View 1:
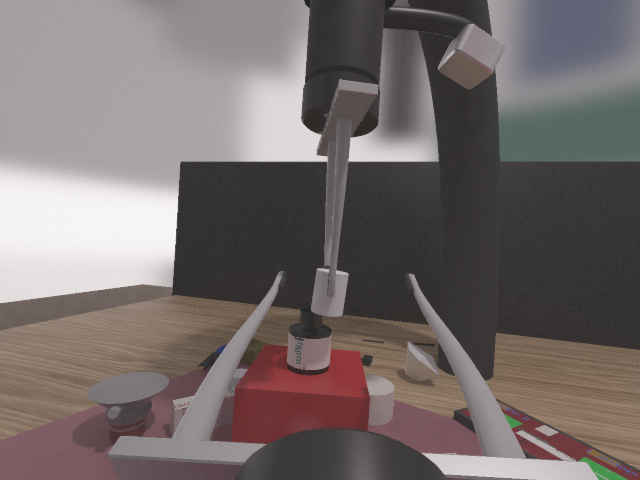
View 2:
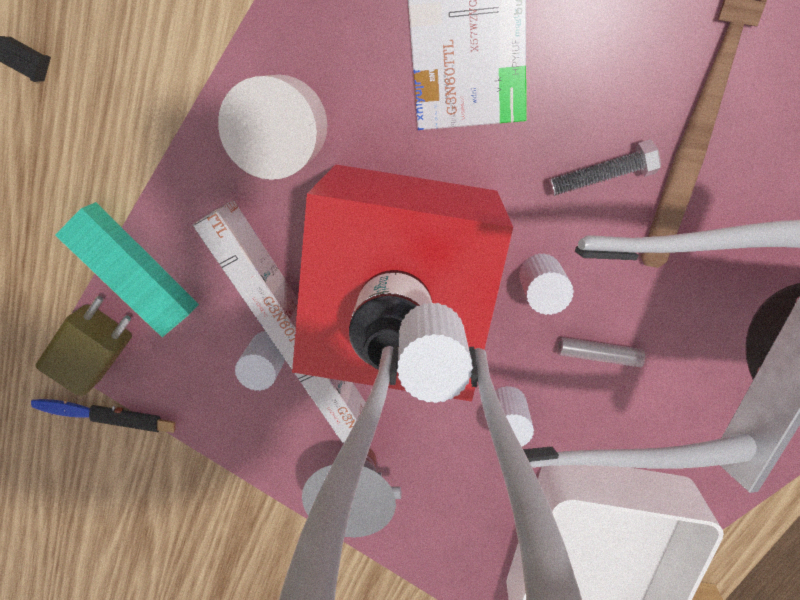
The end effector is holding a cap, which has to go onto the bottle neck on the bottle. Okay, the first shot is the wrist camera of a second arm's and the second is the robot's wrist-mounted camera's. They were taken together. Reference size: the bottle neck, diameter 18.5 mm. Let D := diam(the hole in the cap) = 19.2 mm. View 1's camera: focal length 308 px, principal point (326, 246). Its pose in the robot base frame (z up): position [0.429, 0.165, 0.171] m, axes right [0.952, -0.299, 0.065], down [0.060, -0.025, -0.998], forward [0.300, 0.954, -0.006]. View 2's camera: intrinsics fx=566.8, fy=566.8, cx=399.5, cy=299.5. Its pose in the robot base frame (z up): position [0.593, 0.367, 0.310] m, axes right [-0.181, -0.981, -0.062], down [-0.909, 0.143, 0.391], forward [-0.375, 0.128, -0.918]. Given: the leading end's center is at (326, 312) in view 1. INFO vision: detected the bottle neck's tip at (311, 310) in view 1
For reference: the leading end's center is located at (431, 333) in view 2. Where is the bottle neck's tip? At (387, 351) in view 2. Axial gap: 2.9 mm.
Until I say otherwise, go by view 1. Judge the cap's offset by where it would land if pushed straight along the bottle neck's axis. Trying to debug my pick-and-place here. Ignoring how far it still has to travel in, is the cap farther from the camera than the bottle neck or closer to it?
Closer
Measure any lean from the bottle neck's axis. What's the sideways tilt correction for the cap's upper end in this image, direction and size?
Left, 5°
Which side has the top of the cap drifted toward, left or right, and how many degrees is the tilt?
Right, 5°
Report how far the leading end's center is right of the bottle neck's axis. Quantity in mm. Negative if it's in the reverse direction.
+12
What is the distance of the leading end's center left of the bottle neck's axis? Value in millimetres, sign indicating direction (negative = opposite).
-12
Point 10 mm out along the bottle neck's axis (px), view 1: (312, 297)
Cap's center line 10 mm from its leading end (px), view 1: (328, 298)
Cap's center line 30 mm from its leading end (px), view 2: (434, 368)
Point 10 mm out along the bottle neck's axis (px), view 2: (384, 364)
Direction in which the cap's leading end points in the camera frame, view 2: [0.02, -0.32, 0.95]
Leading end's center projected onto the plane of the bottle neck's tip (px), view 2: (431, 329)
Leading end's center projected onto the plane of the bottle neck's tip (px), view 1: (326, 315)
